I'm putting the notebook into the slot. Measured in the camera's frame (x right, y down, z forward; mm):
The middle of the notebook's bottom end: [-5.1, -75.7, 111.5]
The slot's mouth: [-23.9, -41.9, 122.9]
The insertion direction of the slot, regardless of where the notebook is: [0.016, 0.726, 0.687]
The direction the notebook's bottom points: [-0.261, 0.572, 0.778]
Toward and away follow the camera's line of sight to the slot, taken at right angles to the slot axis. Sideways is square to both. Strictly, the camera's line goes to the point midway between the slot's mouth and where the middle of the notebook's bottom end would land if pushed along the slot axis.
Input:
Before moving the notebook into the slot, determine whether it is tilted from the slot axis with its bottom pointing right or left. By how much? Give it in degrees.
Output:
14.7° left
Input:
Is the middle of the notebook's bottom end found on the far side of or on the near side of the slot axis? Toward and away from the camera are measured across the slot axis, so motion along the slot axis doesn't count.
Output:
Far side
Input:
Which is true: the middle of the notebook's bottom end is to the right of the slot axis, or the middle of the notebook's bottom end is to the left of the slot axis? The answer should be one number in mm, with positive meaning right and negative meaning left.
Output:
20.9
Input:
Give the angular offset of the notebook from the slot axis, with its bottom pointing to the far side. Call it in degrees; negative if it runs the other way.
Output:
12.1
